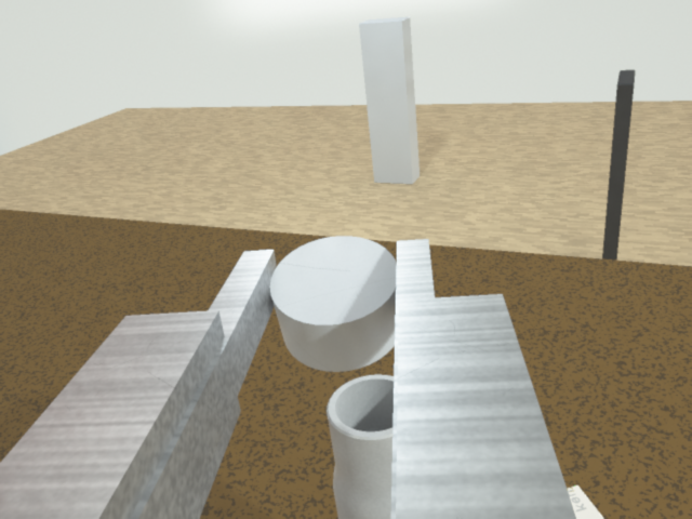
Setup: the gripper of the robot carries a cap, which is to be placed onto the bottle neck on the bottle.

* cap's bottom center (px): [342, 324]
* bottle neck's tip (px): [374, 403]
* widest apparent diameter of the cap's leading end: 121 px
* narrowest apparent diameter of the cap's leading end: 88 px
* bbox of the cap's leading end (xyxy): [283, 282, 402, 372]
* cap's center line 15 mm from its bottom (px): [334, 280]
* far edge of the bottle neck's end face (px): [369, 375]
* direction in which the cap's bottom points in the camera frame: [0.12, 0.75, 0.65]
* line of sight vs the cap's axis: 43°
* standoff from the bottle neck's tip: 2.10 cm
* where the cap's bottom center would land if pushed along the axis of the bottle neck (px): [352, 391]
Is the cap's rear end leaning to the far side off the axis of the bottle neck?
no
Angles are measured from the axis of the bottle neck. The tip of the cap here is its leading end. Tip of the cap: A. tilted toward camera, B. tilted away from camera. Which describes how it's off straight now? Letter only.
B
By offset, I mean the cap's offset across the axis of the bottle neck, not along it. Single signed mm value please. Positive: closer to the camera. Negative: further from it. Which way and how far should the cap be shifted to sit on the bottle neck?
6.0
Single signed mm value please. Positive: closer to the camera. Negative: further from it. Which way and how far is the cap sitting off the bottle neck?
-6.0
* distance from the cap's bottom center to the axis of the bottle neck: 0.80 cm
